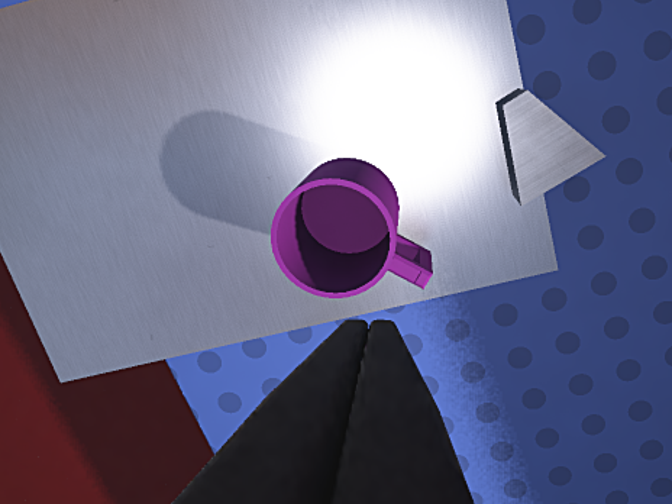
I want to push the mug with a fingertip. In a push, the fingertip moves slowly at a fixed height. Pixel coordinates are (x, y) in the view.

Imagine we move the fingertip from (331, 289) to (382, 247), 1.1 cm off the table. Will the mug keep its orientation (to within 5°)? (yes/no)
no

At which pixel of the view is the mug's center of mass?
(351, 224)
